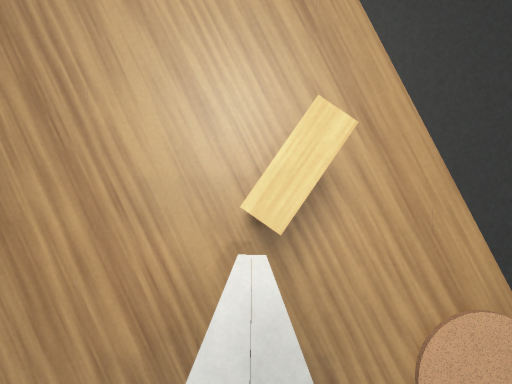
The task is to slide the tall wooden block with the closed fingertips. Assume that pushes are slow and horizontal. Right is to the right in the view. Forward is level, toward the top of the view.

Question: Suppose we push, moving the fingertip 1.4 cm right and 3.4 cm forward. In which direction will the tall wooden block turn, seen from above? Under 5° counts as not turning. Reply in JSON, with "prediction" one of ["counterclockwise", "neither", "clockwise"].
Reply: {"prediction": "neither"}

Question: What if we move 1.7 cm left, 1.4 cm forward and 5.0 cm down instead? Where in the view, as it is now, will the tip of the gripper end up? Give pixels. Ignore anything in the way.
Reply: [226, 229]

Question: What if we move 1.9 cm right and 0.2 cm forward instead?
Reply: [291, 261]

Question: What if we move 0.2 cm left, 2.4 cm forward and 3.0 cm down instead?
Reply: [248, 214]

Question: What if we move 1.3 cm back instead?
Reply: [251, 292]
